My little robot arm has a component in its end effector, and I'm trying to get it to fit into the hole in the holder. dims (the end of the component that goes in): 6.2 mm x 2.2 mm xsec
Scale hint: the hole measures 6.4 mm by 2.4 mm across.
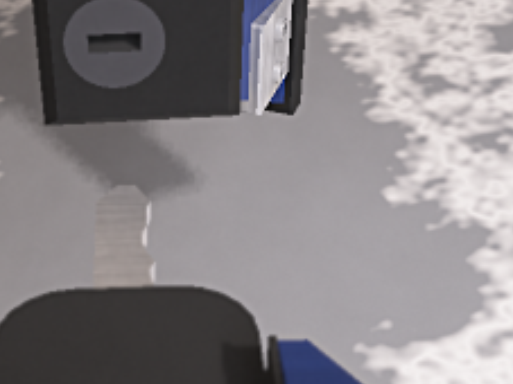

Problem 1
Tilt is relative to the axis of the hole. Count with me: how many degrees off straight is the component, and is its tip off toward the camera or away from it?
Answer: 2 degrees, away from the camera.

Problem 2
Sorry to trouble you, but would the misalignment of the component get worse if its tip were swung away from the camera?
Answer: Yes

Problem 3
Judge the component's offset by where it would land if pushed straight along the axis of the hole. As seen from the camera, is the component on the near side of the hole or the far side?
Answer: far

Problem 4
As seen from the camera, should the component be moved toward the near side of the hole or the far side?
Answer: near

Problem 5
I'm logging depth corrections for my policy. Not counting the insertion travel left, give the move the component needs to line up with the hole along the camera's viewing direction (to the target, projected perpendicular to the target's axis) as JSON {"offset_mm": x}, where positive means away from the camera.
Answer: {"offset_mm": -6.0}

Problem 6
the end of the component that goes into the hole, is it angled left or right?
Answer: right

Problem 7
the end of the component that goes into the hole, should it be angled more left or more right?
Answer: left
